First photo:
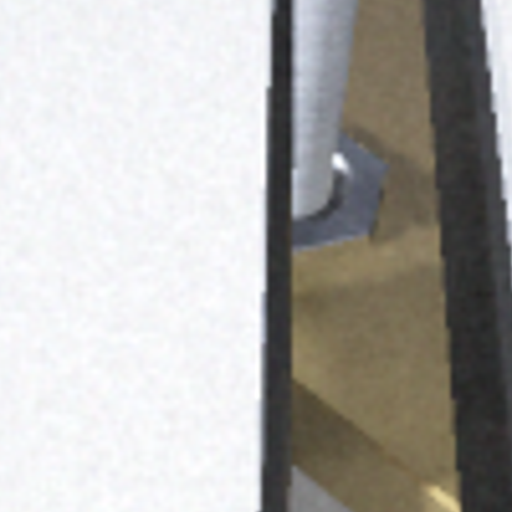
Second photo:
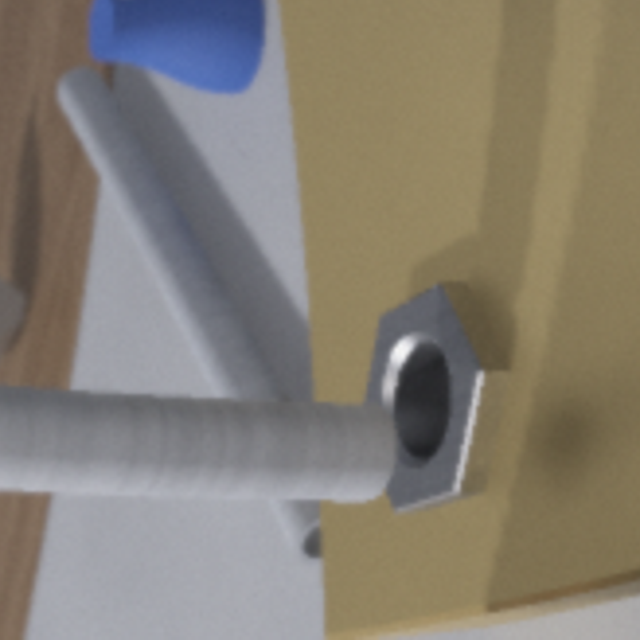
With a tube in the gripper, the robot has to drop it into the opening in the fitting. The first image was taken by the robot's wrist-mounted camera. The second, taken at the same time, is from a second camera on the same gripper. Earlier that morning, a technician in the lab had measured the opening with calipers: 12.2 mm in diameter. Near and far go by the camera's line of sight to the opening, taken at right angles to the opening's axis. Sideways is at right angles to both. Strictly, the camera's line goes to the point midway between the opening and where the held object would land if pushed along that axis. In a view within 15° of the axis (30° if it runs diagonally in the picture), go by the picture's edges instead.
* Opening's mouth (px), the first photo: (303, 183)
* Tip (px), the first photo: (295, 187)
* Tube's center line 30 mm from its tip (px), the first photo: (312, 32)
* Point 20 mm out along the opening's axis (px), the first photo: (302, 88)
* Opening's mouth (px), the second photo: (415, 400)
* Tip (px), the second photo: (370, 452)
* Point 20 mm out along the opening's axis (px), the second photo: (243, 406)
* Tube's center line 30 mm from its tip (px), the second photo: (93, 442)
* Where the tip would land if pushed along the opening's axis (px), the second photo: (440, 448)
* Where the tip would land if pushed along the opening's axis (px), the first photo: (295, 224)

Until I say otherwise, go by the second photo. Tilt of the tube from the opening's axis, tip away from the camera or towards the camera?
Away

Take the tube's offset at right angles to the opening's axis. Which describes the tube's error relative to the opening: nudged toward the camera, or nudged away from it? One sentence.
It's nudged toward the camera.

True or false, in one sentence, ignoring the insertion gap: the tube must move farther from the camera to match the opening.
True, it must move farther from the camera.

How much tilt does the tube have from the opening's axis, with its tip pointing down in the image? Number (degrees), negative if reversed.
3

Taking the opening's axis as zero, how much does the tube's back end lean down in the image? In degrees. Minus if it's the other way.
-3
